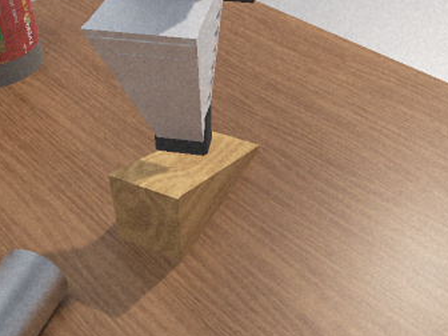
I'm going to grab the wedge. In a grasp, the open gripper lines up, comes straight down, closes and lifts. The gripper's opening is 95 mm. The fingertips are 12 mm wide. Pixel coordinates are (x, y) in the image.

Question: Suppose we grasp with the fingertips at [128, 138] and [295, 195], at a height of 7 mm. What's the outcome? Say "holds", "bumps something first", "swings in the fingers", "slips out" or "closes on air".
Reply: holds
